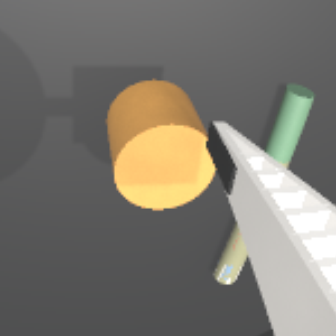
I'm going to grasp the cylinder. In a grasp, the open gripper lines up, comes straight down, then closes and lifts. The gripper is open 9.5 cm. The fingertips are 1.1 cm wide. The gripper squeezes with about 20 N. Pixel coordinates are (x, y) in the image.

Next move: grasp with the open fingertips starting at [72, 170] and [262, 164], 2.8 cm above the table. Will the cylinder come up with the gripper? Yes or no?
Yes
